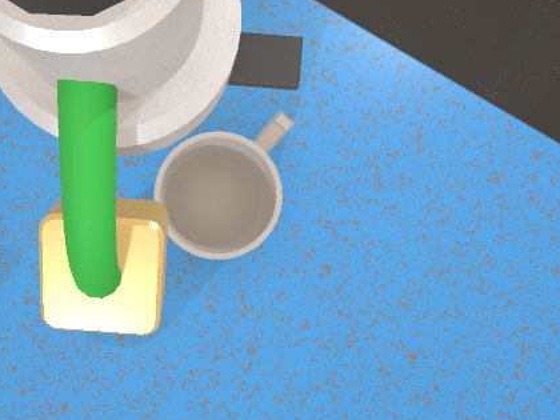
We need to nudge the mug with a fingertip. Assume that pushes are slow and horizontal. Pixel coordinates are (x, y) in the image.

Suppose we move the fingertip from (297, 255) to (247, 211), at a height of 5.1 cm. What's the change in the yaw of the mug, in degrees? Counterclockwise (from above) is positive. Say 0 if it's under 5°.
0
